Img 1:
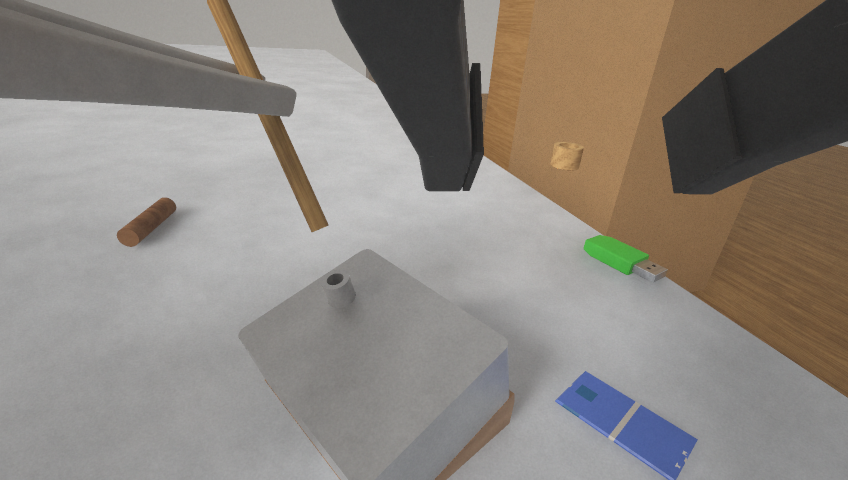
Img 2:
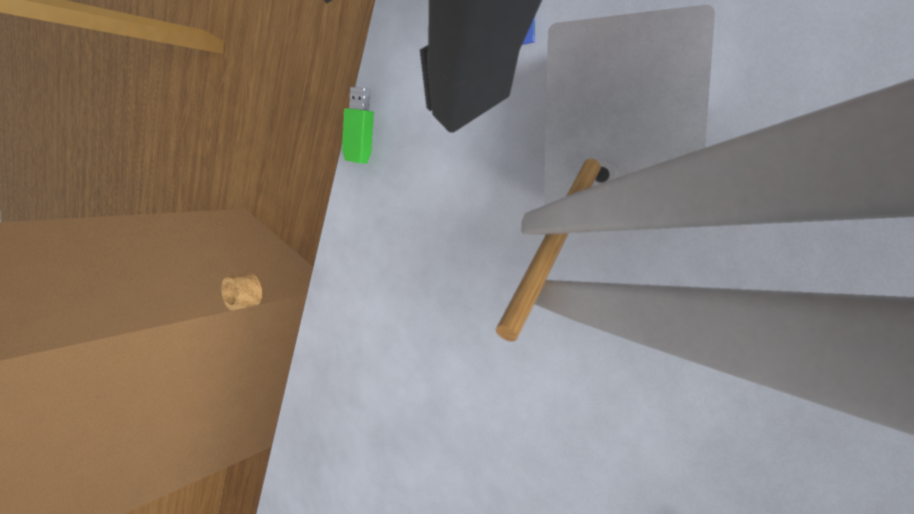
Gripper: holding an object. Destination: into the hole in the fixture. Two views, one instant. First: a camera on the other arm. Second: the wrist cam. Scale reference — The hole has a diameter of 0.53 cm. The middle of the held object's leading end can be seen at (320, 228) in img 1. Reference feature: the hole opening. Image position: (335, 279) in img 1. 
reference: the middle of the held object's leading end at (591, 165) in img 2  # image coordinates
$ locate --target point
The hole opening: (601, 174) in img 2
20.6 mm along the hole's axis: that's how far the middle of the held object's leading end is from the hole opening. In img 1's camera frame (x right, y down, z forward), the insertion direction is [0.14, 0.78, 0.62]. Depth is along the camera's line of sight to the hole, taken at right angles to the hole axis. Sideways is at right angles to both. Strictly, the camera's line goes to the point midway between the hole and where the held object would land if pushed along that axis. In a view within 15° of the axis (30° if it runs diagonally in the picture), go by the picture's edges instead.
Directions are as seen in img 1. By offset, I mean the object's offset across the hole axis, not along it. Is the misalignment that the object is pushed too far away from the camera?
No

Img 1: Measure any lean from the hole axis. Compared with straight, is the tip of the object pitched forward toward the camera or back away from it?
The tip is pitched forward toward the camera.

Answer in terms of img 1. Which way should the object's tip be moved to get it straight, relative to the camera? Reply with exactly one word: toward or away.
away

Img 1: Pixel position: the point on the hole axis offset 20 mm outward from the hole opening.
(315, 227)

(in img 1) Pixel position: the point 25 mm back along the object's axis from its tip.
(281, 143)

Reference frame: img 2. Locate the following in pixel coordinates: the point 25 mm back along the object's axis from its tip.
(564, 219)

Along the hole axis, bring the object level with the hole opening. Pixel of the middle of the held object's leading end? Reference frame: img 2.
(601, 166)

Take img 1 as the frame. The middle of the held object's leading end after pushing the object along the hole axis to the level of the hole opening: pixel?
(339, 282)
